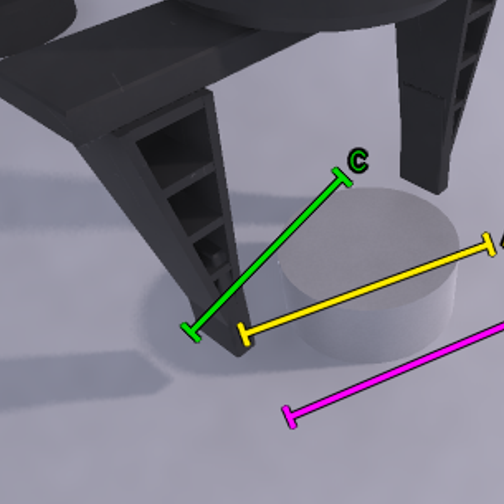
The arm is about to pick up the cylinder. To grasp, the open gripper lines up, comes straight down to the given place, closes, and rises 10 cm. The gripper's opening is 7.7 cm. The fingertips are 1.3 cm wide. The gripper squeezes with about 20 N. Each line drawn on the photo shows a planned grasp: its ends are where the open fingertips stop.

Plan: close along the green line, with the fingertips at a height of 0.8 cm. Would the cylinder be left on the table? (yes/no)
yes
